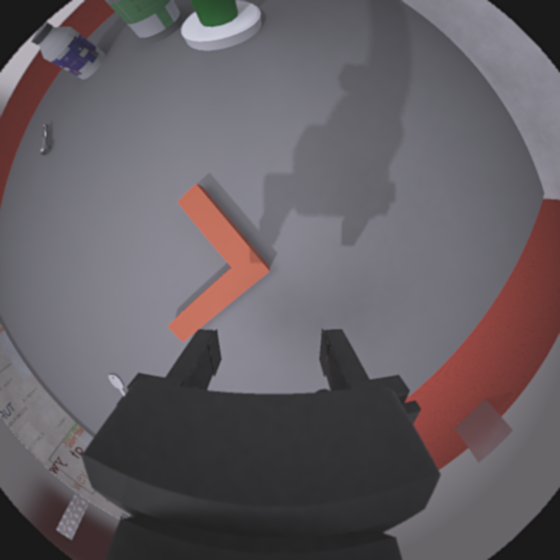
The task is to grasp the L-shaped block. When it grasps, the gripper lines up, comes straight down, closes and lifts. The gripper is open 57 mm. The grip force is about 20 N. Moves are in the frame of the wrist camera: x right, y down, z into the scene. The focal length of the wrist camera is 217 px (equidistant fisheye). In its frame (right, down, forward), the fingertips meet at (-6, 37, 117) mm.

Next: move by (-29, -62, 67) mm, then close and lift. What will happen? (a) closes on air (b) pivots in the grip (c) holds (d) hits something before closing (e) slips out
c
